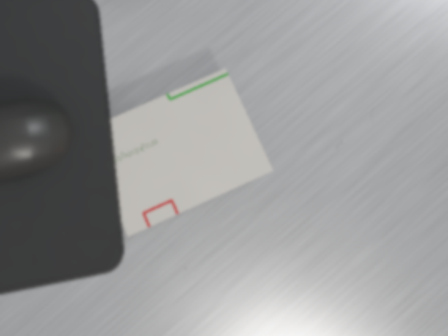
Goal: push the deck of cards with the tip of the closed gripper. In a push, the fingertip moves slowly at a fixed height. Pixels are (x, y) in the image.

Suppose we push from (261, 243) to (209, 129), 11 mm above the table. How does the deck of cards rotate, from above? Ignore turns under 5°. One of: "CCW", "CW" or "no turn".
CCW
